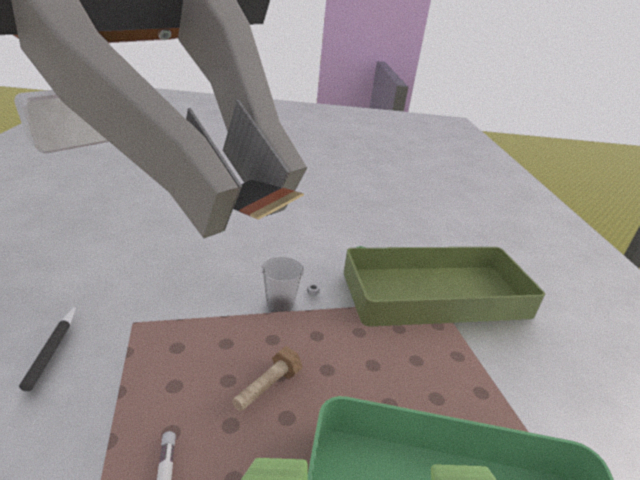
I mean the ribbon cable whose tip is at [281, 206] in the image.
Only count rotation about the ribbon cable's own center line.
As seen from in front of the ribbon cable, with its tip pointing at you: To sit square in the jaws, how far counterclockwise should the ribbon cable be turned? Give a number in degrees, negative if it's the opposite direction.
-10

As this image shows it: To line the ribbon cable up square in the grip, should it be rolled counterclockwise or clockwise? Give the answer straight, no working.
clockwise
